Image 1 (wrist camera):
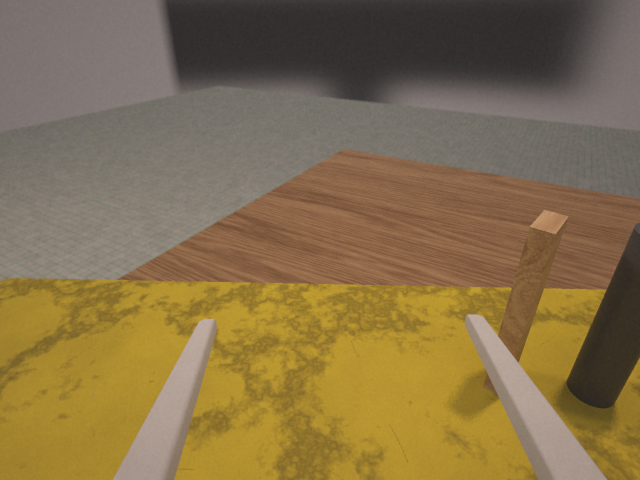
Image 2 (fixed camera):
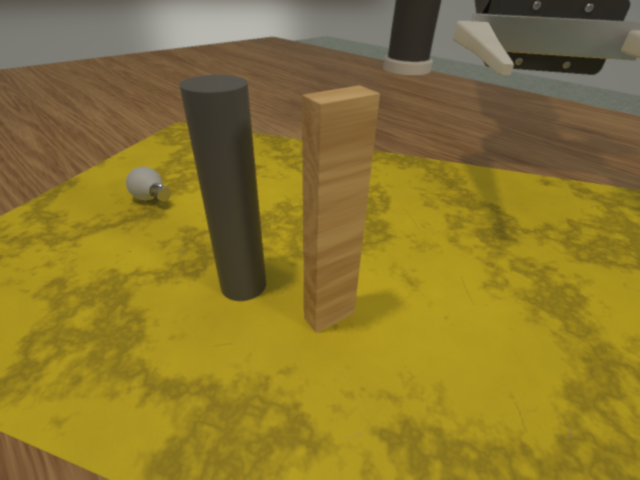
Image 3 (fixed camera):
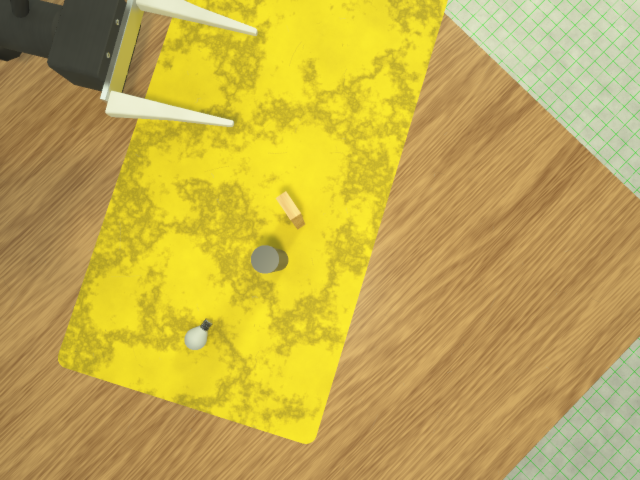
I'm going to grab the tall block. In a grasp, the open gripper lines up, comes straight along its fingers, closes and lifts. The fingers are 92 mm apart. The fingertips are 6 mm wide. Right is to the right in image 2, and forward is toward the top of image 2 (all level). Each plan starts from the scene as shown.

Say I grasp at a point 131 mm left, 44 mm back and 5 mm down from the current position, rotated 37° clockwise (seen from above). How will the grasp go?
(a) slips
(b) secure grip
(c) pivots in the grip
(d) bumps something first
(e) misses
b

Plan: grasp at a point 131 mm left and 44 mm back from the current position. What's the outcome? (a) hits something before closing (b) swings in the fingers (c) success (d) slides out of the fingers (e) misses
a

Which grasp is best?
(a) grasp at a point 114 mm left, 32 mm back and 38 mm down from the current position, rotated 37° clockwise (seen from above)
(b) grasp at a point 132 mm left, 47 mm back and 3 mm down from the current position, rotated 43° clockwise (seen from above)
(b)

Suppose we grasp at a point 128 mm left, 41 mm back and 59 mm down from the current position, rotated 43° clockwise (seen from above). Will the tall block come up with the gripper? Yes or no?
Yes

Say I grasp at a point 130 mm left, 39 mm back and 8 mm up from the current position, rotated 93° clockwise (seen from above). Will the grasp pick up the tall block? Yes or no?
No

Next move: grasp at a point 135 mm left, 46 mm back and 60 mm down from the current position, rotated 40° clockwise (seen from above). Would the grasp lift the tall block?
Yes

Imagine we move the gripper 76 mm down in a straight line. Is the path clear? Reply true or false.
true

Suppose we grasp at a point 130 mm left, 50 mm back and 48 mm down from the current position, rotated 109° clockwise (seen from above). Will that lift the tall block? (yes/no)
no

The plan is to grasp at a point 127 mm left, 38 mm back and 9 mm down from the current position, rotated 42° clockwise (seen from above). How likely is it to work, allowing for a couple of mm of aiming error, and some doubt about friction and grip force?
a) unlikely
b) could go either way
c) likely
c

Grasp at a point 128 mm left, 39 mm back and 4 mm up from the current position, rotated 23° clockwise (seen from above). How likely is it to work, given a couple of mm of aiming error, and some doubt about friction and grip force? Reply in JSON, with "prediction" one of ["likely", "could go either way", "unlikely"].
{"prediction": "could go either way"}
